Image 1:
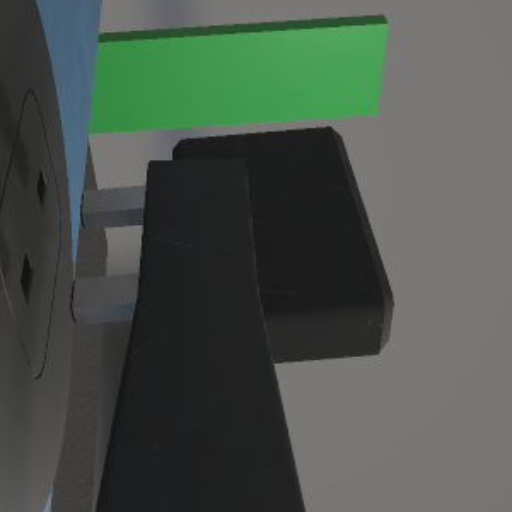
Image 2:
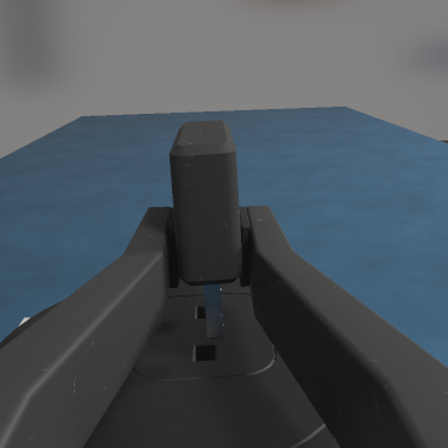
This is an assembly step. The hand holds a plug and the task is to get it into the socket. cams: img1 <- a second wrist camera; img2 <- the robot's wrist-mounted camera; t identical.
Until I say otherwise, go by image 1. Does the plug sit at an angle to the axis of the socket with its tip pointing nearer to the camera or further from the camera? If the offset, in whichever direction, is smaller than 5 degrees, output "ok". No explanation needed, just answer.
ok

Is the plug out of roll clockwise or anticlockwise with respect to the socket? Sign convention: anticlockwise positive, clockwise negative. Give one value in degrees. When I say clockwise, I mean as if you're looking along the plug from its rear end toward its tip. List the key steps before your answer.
Across its tip, its midline runs from (75, 244) to (79, 261)
Matched to the socket, that would run from (75, 244) to (79, 261)
So it's rolled about 0°
Answer: 0

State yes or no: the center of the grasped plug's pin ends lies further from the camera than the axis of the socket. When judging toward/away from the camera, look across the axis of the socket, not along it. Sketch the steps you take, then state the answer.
Image 1: tip at (77, 253), socket at (35, 228)
Image 2: tip at (214, 312), socket at (205, 330)
Let g be the gap along the axis, d the offset away from image 1's camera, and s the offset downward in image 1
s ≈ 4.7 mm
In image 1 it looks 6.8 mm out along the axis: 0.98 g + 0.21 d = 6.8
In image 2 it looks 2.8 mm across the axis (right is positive): 0.71 d + 0.7 s = 2.8
Solving: g = 7.1 mm, d = -0.7 mm
Answer: No

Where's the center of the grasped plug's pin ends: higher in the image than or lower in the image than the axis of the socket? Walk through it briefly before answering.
Tip at (77, 253), socket at (35, 228)
Gap along the axis ≈ 7.1 mm
Pushed straight in, it lands at (36, 256)
Its miss has a component of 27.6 px toward the bottom of the picture
Scale that way ≈ 5.83 px/mm
Offset = 27.6 / 5.83 = 4.7 mm
Answer: Lower

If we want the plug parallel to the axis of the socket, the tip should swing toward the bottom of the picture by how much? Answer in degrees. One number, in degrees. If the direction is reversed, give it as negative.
-1
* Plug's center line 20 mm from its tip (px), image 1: (194, 243)
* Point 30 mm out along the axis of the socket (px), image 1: (208, 216)
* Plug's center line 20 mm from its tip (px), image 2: (210, 240)
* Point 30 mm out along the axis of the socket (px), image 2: (200, 226)
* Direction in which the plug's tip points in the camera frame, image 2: [0.05, 0.98, 0.19]
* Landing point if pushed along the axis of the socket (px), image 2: (216, 336)
